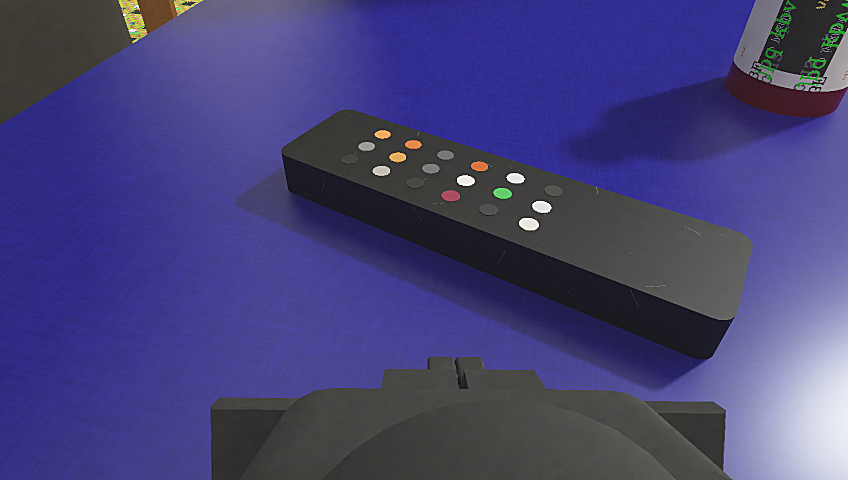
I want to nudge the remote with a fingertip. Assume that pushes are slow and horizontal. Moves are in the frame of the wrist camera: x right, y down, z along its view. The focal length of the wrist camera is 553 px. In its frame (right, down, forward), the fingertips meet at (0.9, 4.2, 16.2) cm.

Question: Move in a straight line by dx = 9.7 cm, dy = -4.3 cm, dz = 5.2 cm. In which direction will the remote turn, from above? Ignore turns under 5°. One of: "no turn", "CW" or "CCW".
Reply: CCW

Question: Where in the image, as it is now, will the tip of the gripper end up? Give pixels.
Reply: (698, 237)

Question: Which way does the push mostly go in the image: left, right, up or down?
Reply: right

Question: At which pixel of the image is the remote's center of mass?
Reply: (490, 210)

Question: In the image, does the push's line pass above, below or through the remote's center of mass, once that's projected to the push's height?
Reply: Below it

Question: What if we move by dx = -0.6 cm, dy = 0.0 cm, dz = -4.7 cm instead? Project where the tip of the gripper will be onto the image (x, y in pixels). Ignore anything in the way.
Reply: (437, 443)

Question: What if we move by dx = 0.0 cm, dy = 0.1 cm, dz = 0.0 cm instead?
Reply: (454, 388)

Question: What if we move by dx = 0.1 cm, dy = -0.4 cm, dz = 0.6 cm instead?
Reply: (457, 364)

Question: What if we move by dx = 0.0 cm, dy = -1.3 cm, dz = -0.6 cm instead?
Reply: (455, 342)
